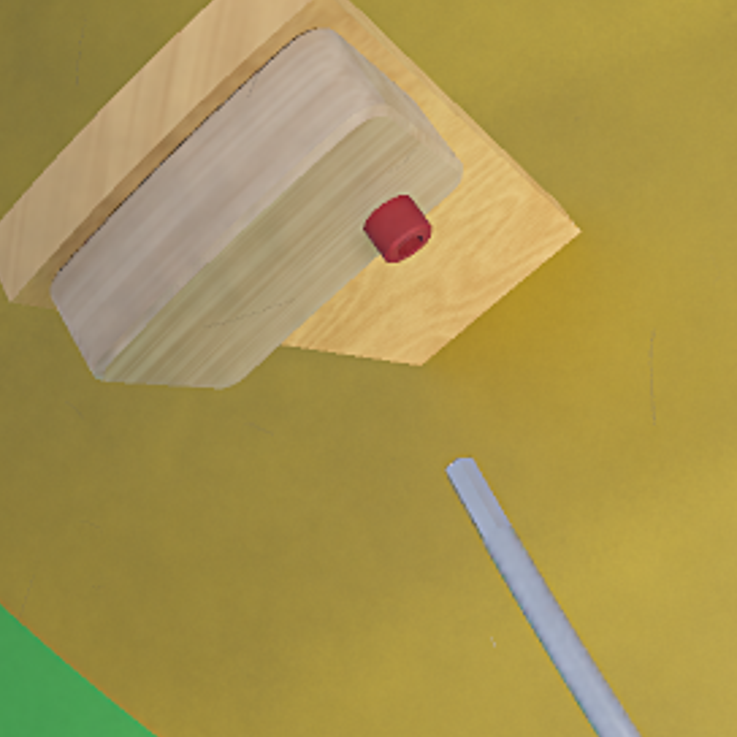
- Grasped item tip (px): [458, 465]
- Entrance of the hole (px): [410, 245]
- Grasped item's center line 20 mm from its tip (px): [542, 611]
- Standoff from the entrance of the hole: 28.8 mm
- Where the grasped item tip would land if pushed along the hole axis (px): [320, 272]
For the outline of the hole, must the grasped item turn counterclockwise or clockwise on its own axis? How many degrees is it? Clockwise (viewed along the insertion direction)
Unclear from this view: probably between 20° clockwise and 18° counterclockwise. A closer look or another angle would help.
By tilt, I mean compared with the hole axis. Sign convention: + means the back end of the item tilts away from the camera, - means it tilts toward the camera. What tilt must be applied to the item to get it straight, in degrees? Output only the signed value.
+20
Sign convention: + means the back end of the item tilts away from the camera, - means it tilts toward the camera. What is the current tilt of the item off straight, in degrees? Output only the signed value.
-20
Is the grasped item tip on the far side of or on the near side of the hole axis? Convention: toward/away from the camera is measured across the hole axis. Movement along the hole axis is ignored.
Near side
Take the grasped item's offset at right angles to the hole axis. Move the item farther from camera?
Yes
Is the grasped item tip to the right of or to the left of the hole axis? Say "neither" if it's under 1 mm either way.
Left
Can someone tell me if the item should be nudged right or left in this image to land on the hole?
It should be nudged right.
